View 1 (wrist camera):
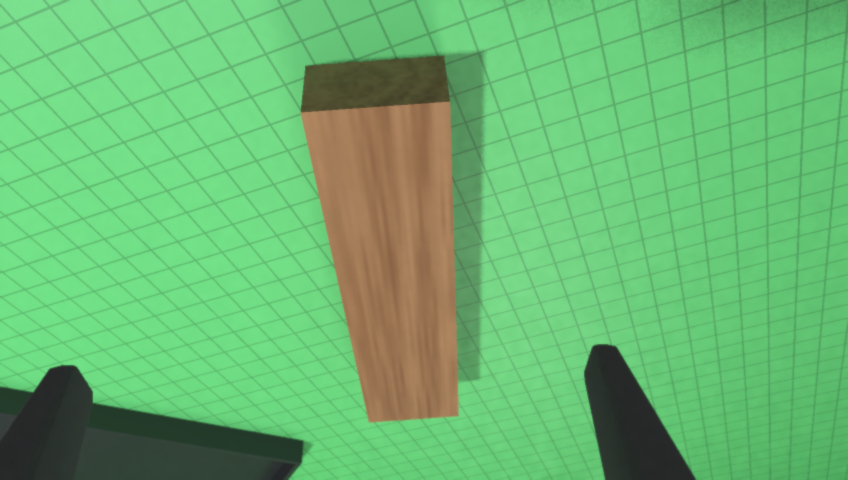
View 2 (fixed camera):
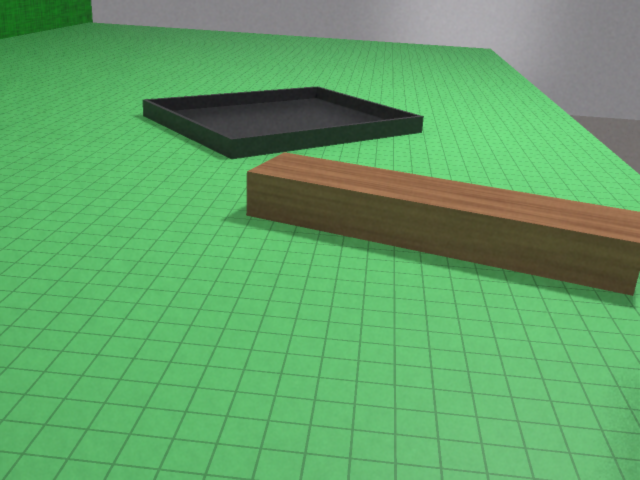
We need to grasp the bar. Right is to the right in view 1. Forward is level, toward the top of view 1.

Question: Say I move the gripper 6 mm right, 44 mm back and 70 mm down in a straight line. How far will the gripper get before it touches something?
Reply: All the way
